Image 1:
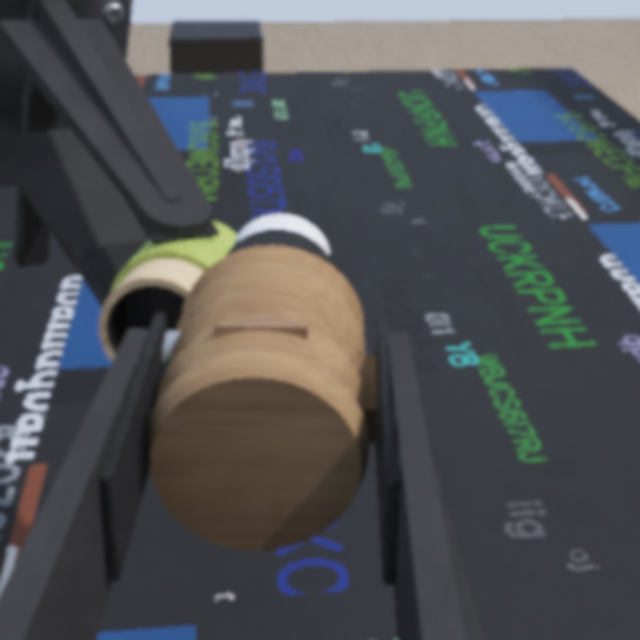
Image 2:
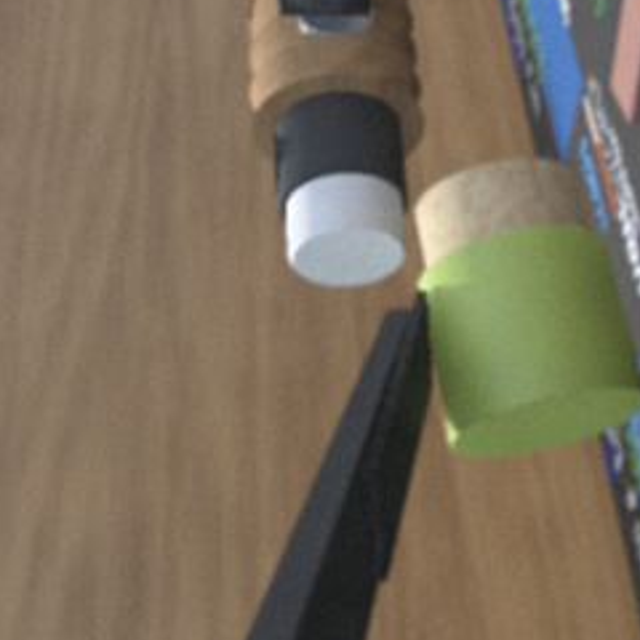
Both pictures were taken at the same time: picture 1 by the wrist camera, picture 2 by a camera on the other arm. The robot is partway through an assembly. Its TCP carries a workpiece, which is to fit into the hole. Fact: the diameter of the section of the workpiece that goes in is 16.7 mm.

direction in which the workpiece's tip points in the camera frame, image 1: [-0.01, -0.37, 0.93]
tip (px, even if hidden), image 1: (280,258)
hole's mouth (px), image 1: (155,332)
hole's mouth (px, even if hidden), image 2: (497,199)

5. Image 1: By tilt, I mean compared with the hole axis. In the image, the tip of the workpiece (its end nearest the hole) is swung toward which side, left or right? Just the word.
left

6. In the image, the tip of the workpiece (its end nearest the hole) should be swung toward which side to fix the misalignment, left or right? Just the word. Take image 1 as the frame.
right
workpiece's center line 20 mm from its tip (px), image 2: (341,148)
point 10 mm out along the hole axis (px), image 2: (481,134)

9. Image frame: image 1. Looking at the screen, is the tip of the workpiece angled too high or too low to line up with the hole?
Too high
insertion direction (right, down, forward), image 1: [0.11, -0.27, 0.96]
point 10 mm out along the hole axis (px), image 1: (138,356)
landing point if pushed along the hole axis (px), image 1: (286,248)
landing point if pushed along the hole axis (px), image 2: (354,290)
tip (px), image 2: (348,257)
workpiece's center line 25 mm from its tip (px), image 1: (272,332)

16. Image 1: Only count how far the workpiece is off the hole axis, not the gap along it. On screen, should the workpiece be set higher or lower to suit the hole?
lower

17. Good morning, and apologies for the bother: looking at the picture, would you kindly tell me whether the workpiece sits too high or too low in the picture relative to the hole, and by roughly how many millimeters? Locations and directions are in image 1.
Too high, by 17 mm
